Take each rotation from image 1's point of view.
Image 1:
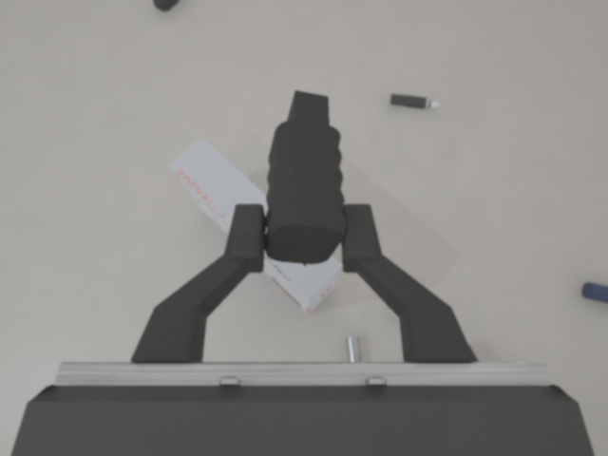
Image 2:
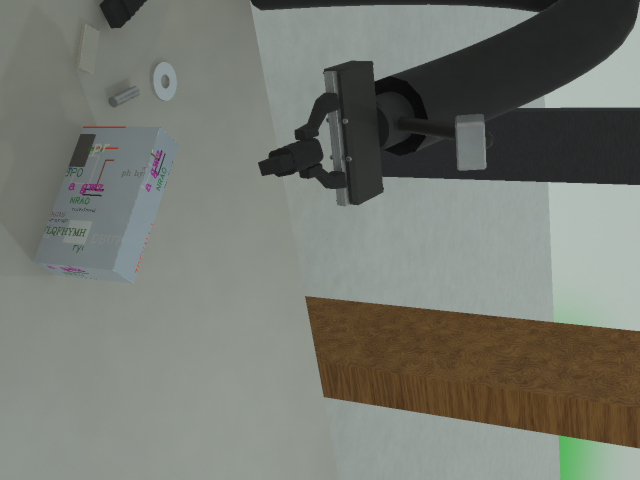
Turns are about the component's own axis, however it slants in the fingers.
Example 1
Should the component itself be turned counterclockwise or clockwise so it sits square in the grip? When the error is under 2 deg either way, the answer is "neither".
counterclockwise
